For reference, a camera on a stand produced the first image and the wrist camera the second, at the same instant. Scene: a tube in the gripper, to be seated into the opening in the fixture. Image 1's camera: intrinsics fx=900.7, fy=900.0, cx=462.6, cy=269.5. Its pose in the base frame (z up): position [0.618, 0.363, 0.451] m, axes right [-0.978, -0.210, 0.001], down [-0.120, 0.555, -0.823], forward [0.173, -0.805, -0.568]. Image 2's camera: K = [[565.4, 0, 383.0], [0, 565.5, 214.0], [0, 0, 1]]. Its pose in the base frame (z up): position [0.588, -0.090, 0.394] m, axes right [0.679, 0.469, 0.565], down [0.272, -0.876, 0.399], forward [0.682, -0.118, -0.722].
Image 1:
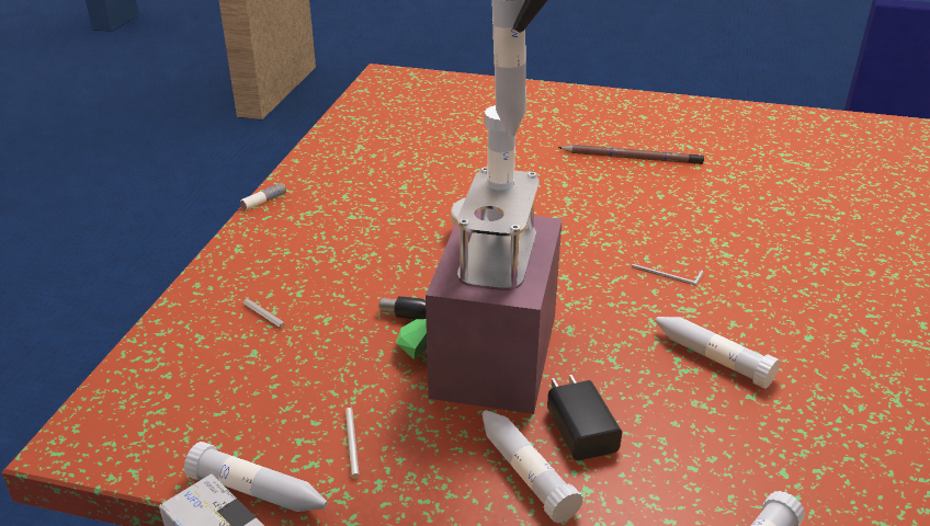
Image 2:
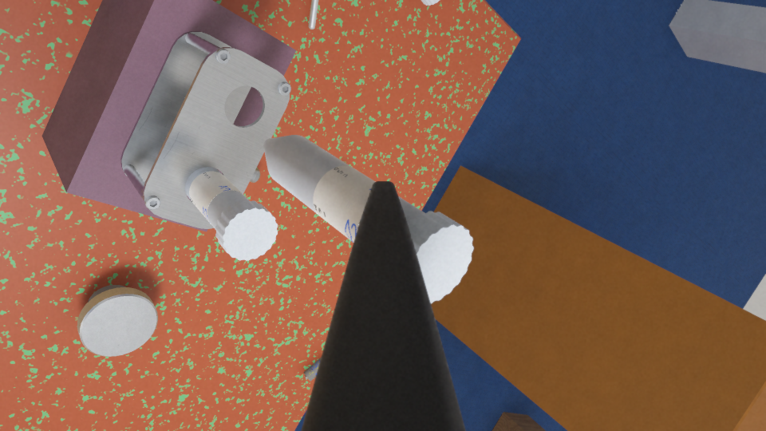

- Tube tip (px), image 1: (511, 134)
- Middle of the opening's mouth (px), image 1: (489, 213)
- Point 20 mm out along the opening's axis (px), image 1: (489, 185)
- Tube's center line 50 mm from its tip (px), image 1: (509, 52)
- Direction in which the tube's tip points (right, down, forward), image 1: [0.05, 0.83, 0.56]
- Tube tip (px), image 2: (269, 144)
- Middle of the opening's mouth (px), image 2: (245, 107)
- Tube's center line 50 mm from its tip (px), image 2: (348, 200)
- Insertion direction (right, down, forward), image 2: [-0.57, -0.40, 0.72]
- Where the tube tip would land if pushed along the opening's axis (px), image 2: (216, 105)
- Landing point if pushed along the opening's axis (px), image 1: (509, 211)
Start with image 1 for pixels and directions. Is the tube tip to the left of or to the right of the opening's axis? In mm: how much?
Right, 12.2 mm
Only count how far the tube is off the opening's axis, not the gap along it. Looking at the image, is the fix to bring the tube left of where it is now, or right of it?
The fix is to bring it left.
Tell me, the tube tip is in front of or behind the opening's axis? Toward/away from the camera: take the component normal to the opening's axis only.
Behind
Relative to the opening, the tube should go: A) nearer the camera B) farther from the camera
A
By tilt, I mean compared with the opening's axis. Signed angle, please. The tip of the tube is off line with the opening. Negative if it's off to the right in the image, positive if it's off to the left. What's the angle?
-3°
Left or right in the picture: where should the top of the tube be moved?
Right
